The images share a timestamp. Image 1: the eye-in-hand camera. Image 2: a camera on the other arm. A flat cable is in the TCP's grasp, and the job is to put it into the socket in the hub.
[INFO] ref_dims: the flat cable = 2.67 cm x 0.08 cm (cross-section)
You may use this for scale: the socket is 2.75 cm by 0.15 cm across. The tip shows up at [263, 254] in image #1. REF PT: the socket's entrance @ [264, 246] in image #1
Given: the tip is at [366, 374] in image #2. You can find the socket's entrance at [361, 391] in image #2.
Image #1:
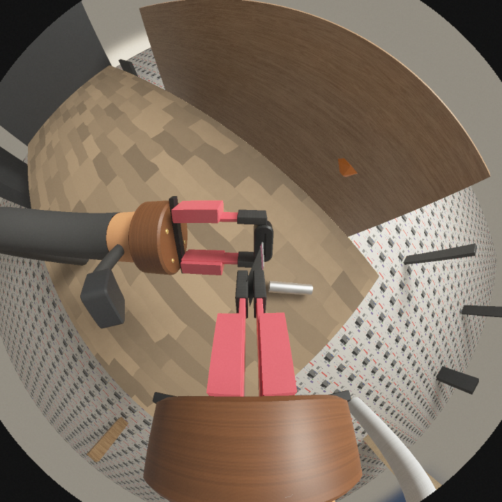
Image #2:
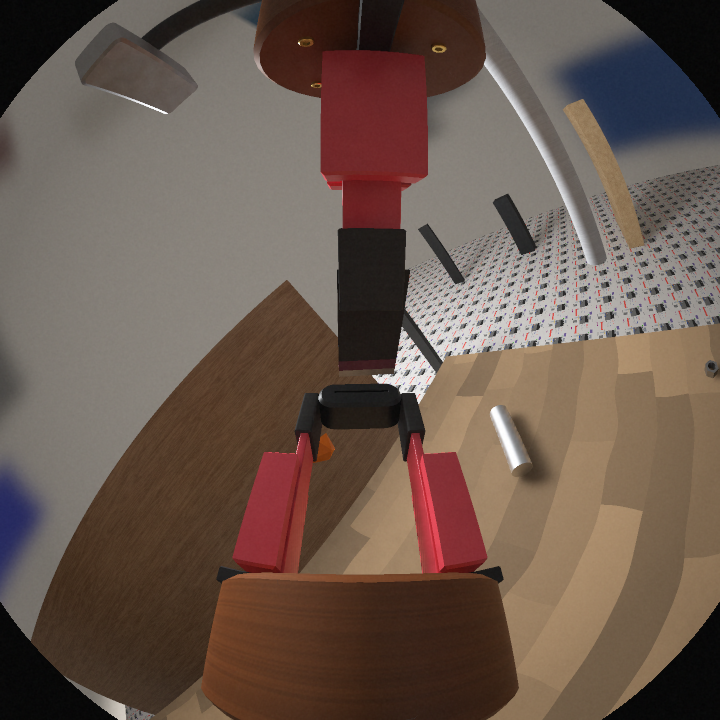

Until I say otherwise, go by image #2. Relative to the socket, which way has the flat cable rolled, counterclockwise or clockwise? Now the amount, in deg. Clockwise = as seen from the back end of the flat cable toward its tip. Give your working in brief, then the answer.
Across its tip, its midline runs from [339, 376] to [393, 373]
Matched to the socket, that would run from [339, 374] to [393, 374]
So it's rolled about 4° counterclockwise
Answer: counterclockwise, 4 degrees

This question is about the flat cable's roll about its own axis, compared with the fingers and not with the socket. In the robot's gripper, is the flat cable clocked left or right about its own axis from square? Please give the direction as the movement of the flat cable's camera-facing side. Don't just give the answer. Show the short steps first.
Across its tip, its midline runs from [339, 376] to [393, 373]
Square in the fingers, that would run from [339, 374] to [393, 374]
So it's rolled about 4° right
Answer: right

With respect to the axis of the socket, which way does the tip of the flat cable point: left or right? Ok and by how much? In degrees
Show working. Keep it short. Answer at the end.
Tip at [366, 374]
30 mm back along its center line: [370, 324]
If it were straight, that would be at [367, 315]
The difference has a component of 2.9 px right
At about 2.37 px/mm, that's 2.9 / 2.37 = 1.2 mm
Its back end leans asin(1.2 / 30) = 2° that way, so its tip points left
Answer: left, 2 degrees

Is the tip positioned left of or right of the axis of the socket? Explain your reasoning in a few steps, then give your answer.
Tip at [366, 374], socket at [361, 391]
Gap along the axis ≈ 11.2 mm
Pushed straight in, it lands at [366, 393]
Its miss has a component of 5.0 px right
Scale that way ≈ 1.97 px/mm
Offset = 5.0 / 1.97 = 2.5 mm
Answer: right

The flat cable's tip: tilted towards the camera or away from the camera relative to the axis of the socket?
away

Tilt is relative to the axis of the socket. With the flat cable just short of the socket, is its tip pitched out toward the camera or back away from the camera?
Back away from the camera

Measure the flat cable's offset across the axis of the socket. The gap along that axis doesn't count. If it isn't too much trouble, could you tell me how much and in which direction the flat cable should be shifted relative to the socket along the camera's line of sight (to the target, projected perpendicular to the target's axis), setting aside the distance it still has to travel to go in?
2.2 mm away from the camera
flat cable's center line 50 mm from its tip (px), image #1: [249, 290]
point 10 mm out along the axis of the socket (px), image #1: [265, 251]
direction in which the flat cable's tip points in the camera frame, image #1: [0.25, -0.52, 0.82]
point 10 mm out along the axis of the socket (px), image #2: [361, 374]
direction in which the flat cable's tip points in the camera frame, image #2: [-0.04, 0.73, 0.69]
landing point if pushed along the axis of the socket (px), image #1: [262, 248]
